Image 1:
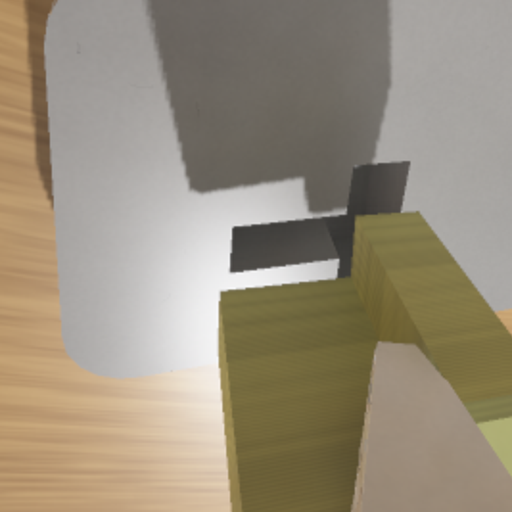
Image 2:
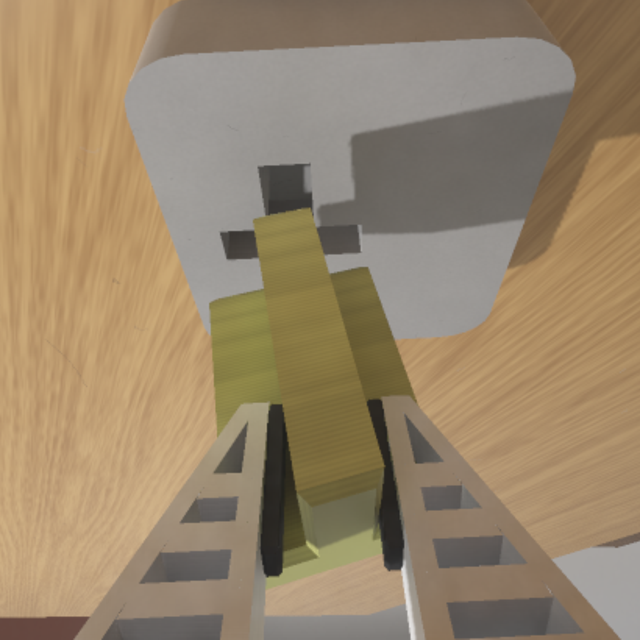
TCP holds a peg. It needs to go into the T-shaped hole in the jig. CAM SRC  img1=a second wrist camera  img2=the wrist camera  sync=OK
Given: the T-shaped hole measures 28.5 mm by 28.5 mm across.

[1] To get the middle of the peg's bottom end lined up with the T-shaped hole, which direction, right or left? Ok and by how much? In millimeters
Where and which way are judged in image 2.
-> right, 0.3 mm

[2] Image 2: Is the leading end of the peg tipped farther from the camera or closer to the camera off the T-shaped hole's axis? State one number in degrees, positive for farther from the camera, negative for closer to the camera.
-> 4

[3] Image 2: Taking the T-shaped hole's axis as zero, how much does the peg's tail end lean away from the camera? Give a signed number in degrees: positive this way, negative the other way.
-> -4

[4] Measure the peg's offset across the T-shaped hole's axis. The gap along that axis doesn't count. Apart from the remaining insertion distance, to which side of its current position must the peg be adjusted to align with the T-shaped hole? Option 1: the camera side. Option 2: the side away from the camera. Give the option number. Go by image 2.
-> 2

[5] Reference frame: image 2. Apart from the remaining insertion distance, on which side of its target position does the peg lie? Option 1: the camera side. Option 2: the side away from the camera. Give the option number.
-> 1

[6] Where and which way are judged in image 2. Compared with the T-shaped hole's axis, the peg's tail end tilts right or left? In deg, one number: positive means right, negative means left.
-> 10

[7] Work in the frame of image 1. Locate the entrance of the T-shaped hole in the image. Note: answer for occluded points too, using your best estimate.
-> (318, 239)

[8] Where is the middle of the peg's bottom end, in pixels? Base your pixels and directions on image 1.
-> (316, 302)

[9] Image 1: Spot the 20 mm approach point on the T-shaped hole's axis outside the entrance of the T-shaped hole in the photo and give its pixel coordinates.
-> (354, 339)

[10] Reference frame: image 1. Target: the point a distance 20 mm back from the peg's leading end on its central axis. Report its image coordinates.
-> (353, 410)

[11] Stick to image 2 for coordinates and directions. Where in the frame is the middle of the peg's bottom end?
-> (287, 263)

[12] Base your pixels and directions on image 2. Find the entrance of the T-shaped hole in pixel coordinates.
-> (289, 214)

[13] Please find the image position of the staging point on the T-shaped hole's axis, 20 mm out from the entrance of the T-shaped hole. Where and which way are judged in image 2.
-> (289, 315)

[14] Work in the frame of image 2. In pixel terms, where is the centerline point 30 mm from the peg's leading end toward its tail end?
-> (330, 466)

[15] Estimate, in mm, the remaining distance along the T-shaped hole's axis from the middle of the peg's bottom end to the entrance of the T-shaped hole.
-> 12.7 mm

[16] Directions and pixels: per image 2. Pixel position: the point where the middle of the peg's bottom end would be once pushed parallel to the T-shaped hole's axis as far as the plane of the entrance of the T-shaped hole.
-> (287, 203)

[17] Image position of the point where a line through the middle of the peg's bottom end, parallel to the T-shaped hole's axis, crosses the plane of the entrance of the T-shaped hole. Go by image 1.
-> (297, 243)
